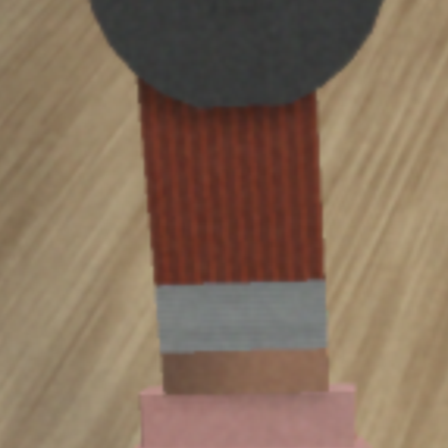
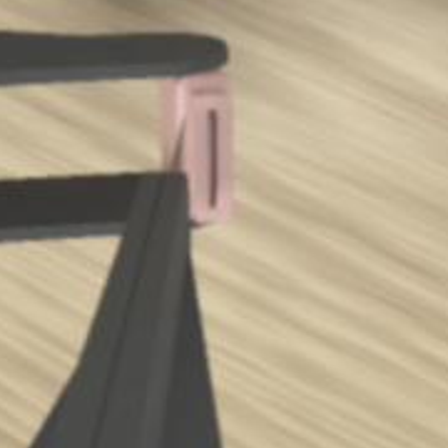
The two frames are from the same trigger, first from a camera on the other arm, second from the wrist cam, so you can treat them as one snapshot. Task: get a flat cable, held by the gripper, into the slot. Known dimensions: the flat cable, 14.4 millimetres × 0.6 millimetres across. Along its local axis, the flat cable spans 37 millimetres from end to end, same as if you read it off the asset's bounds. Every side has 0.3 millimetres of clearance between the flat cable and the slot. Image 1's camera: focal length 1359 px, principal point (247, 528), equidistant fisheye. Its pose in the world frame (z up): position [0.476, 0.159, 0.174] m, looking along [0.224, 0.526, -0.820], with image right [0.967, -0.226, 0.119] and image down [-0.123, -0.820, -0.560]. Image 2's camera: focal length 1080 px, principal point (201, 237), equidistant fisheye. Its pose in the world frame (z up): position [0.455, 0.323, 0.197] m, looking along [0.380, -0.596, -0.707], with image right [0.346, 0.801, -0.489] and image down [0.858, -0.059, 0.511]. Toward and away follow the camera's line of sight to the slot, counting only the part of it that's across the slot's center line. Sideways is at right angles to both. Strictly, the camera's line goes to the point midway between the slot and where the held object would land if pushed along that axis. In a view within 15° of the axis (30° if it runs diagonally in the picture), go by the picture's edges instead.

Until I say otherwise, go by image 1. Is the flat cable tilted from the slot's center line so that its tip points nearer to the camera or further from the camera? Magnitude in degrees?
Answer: further, 13.5 degrees

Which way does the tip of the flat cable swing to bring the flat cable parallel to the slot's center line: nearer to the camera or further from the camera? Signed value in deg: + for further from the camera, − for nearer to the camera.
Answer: -13.5

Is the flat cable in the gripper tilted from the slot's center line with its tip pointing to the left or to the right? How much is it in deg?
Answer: right, 2.1 degrees

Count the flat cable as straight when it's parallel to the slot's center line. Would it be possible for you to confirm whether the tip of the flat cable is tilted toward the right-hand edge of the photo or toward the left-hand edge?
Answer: It is tilted toward the right-hand edge.

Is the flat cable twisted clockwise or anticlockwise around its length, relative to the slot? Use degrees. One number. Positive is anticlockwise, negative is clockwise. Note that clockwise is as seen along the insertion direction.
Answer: -0.8

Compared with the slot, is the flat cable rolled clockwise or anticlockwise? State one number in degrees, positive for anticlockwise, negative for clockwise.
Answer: -0.8

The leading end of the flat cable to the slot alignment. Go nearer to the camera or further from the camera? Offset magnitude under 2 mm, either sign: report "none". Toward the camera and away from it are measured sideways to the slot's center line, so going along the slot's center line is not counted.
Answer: further

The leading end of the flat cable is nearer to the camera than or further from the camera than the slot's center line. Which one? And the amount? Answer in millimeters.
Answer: nearer, 4 mm

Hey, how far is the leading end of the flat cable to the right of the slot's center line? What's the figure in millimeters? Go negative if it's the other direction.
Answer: 0

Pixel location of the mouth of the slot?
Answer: (248, 388)

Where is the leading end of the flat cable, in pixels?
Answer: (246, 392)

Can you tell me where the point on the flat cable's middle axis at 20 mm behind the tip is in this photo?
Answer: (231, 166)

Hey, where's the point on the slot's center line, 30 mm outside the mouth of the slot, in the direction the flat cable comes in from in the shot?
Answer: (240, 53)

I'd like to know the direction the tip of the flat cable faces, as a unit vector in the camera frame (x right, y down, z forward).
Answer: [0.06, 0.88, 0.47]

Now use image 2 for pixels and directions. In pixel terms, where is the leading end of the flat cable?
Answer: (185, 163)

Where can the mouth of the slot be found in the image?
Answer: (213, 160)

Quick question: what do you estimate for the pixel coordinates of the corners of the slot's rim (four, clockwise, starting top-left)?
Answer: (208, 110), (216, 109), (217, 208), (210, 208)

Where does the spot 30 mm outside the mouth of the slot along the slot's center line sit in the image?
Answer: (263, 237)

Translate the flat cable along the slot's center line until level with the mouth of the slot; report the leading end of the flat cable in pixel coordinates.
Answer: (185, 163)

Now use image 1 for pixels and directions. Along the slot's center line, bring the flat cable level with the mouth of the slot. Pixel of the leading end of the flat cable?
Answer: (246, 395)

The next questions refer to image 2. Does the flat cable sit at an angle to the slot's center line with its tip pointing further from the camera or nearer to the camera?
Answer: further

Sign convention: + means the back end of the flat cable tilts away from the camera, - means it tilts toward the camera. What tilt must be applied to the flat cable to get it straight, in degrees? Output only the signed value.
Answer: +7.4
